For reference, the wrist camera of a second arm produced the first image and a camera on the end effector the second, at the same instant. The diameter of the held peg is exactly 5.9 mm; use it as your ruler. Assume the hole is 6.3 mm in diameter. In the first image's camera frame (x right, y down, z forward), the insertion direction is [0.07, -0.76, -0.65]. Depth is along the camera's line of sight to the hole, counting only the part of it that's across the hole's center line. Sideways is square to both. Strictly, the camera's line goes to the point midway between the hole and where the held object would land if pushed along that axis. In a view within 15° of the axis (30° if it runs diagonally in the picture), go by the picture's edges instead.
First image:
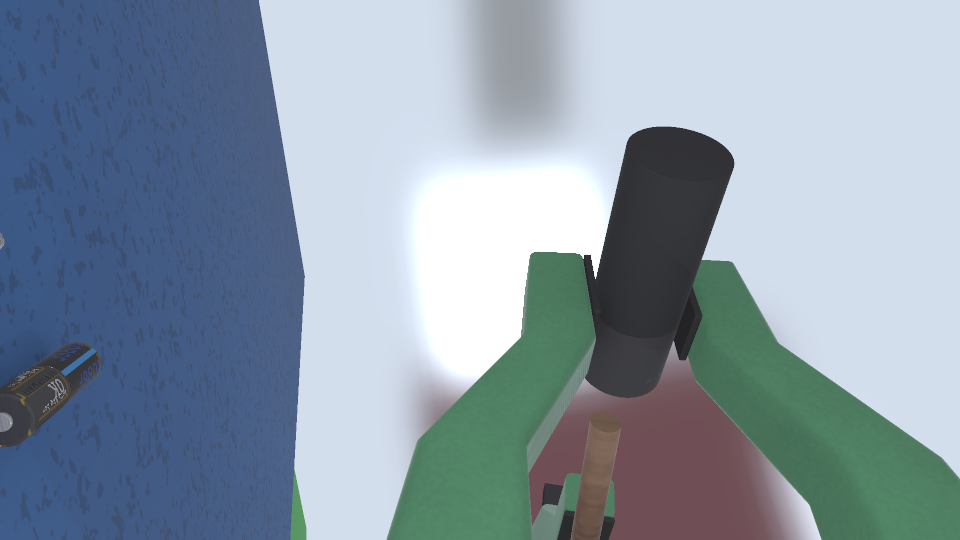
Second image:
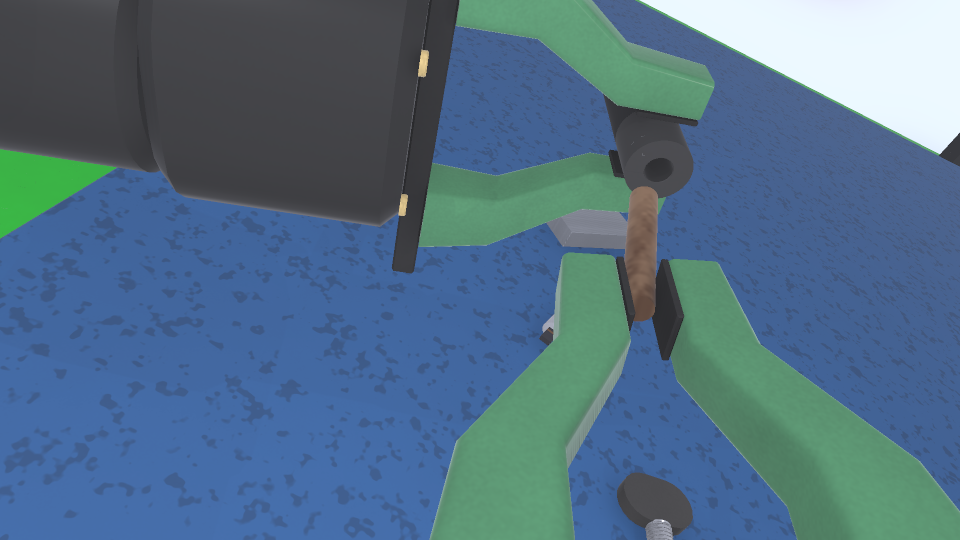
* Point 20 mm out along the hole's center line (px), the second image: x=676, y=224
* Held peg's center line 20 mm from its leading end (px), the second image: x=640, y=253
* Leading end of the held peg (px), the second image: x=643, y=198
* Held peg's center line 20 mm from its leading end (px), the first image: x=592, y=498
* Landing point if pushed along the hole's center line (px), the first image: x=616, y=385
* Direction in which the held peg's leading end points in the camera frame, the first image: [0.05, -0.88, -0.48]
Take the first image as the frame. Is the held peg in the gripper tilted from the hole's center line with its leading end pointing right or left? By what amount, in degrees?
4.6° left
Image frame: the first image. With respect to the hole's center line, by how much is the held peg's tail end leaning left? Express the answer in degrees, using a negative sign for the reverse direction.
-4.6
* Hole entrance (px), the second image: x=658, y=170
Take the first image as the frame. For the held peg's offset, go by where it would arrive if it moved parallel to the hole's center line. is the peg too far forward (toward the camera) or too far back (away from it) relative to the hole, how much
too far forward, 4.9 mm
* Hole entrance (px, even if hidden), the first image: x=619, y=365
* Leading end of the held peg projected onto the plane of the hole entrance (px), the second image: x=636, y=171
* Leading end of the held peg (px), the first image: x=605, y=421
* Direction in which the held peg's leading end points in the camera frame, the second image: [0.21, -0.60, 0.77]
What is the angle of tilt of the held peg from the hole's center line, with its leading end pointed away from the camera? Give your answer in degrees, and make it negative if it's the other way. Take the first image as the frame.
10.7
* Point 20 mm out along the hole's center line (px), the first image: x=599, y=431
